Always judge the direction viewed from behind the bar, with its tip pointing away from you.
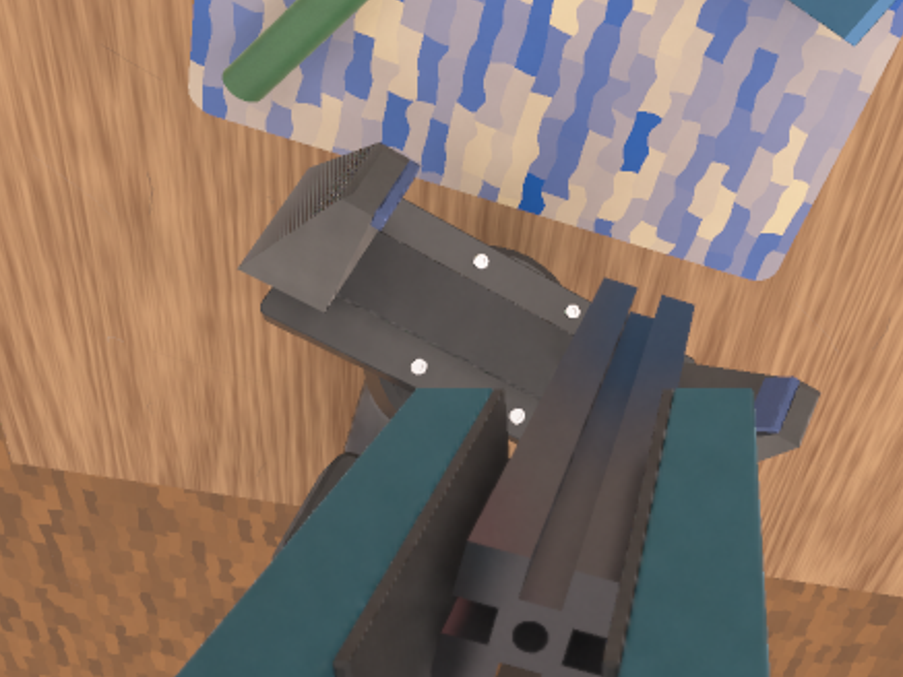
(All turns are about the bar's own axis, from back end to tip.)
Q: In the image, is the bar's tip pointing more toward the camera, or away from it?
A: Away
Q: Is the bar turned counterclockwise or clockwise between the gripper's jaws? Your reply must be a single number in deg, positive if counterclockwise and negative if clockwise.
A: -18
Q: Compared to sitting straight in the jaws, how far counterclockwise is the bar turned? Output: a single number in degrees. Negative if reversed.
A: -18
